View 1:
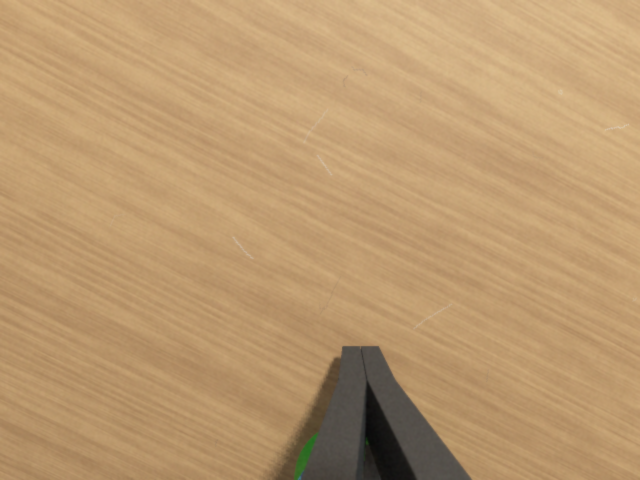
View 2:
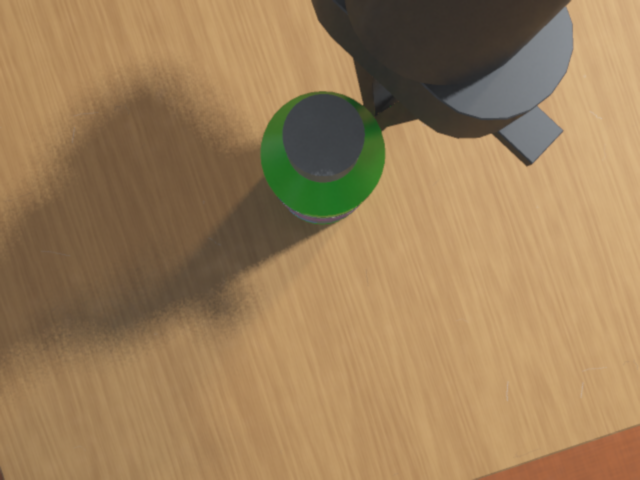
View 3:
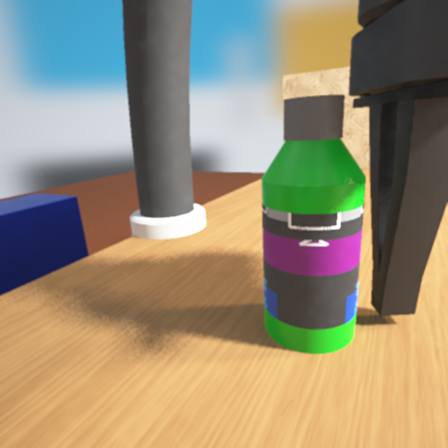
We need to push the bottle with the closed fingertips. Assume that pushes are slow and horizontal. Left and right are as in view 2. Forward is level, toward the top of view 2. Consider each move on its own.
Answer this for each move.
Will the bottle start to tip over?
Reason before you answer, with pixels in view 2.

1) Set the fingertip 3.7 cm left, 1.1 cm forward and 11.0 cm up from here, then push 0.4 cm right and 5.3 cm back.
Center of mass: (322, 165)
Path: (314, 7) to (326, 158)
The push is 11.8 cm up, and the edge of the base is 2.5 cm past the center of mass.
Tipping takes table friction over about 0.2, and most tables have more.
Answer: Yes.

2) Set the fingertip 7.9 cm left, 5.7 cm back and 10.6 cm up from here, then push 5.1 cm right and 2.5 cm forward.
Center of mass: (322, 165)
Path: (196, 202) to (339, 134)
The push is 11.4 cm up, and the edge of the base is 2.5 cm past the center of mass.
Tipping takes table friction over about 0.2, and most tables have more.
Answer: Yes.
